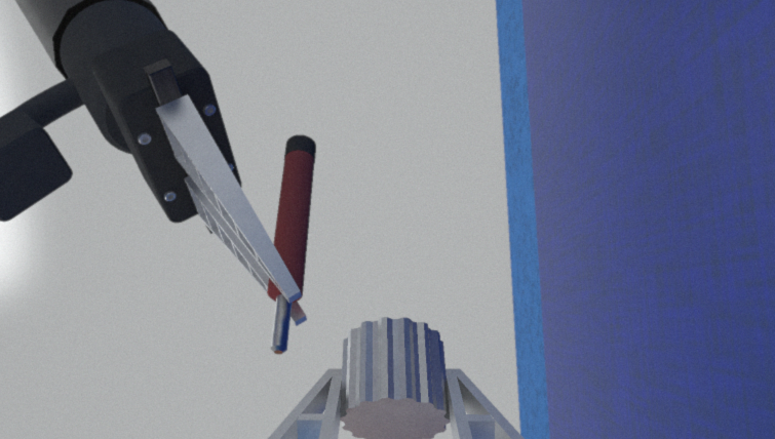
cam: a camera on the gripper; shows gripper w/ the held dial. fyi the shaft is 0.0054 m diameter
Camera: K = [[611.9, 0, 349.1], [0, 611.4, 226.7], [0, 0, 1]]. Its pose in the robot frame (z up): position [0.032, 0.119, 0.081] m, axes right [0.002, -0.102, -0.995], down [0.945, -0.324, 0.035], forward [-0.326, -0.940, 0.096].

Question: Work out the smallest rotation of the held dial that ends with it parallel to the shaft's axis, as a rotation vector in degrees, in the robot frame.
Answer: [0, 0, -3]
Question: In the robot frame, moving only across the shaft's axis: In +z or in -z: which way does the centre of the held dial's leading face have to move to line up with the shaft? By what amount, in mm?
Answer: +z, 38.7 mm
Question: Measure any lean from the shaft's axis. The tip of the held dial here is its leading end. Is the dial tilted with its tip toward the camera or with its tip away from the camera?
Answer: It's tilted 3.5° with its tip away from the camera.
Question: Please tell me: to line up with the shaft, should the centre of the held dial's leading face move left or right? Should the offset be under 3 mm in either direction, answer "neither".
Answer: Left
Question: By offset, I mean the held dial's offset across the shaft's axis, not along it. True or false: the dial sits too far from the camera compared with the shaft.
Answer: False
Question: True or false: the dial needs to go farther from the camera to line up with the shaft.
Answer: True
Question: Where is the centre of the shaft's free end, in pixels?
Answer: (278, 352)
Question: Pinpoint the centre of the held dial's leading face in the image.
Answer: (392, 344)
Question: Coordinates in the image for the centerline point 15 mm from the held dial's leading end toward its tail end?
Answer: (394, 410)
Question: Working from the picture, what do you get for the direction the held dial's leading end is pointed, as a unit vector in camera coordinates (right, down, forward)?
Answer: [0.03, -0.74, 0.67]
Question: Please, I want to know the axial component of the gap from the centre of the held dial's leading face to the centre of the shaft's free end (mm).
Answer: 27.8 mm
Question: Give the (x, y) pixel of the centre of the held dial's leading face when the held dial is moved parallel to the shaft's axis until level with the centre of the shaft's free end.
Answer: (391, 241)
